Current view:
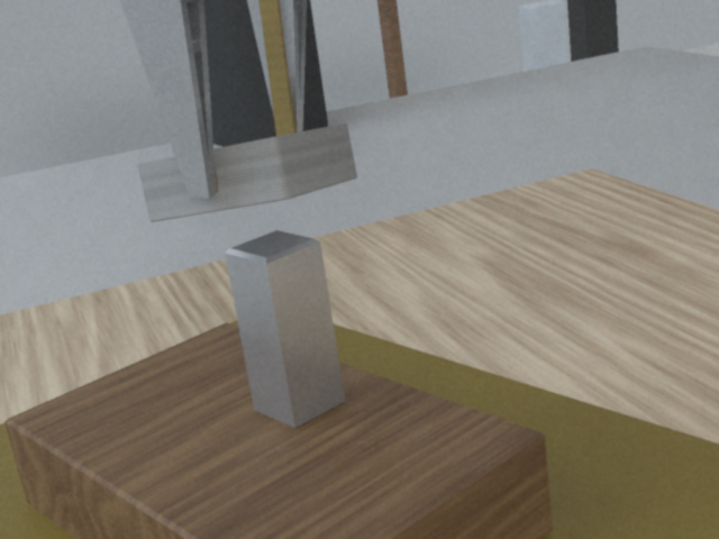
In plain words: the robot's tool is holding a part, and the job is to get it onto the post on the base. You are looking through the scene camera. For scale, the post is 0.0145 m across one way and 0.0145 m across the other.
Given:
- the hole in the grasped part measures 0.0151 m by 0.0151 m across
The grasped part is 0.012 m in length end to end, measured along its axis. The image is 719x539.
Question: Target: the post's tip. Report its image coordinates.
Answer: (271, 243)
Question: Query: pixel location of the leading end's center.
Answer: (257, 199)
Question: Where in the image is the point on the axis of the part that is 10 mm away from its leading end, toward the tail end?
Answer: (247, 151)
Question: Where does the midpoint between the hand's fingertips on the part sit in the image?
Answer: (250, 165)
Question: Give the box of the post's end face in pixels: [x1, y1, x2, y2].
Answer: [229, 230, 314, 257]
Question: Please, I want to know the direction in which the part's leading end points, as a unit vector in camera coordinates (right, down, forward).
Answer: [0.19, 0.97, 0.13]
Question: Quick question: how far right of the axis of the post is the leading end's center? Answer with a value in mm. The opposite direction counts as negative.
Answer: -1.4
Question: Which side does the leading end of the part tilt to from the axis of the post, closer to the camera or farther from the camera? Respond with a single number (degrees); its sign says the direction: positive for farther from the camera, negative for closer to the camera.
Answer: -12
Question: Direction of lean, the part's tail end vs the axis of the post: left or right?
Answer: Left
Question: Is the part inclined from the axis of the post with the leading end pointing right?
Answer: Yes
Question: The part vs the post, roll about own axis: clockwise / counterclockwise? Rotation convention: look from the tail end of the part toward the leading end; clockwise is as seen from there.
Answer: Counterclockwise
